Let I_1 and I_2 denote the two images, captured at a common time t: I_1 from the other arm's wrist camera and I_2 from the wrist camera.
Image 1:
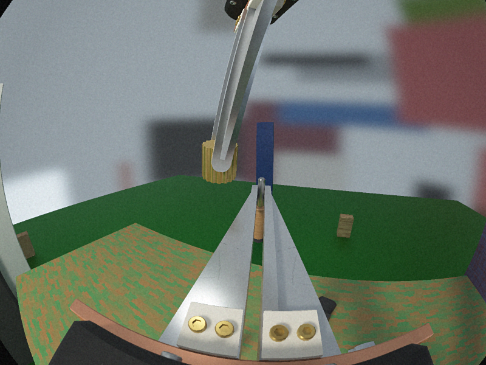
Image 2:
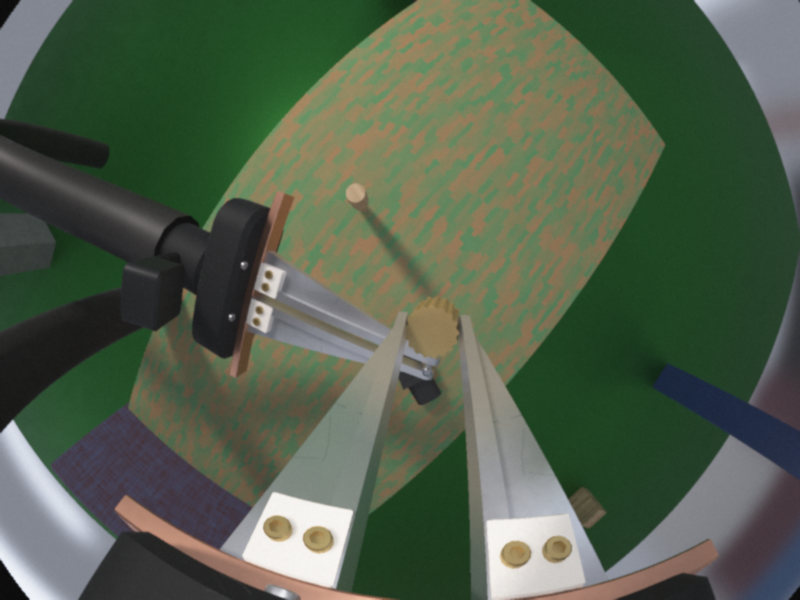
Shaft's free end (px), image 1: (261, 178)
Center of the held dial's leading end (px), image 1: (219, 175)
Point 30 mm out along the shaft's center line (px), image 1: (263, 137)
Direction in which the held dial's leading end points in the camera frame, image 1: [-0.10, 0.89, 0.45]
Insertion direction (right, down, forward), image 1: [-0.02, 0.92, 0.38]
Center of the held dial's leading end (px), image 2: (436, 319)
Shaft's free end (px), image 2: (427, 372)
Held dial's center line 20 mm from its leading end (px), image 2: (432, 330)
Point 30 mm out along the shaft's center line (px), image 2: (424, 397)
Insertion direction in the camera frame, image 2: [0.09, -0.13, 0.99]
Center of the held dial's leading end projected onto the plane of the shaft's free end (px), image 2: (436, 317)
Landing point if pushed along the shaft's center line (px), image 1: (219, 179)
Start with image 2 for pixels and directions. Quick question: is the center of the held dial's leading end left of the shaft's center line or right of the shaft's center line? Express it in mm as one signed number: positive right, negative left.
3.4
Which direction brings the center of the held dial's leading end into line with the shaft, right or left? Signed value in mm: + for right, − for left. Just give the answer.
-3.4
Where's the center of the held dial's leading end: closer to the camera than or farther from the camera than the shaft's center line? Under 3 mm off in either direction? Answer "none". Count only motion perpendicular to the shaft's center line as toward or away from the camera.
Closer
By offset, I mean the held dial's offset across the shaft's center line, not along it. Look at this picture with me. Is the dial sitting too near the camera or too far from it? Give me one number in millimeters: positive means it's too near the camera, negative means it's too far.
+31.4 mm
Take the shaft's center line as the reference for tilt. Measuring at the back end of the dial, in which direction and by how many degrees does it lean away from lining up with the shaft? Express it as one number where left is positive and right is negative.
+5.3°
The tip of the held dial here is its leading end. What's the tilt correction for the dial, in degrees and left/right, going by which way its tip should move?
5.3° left
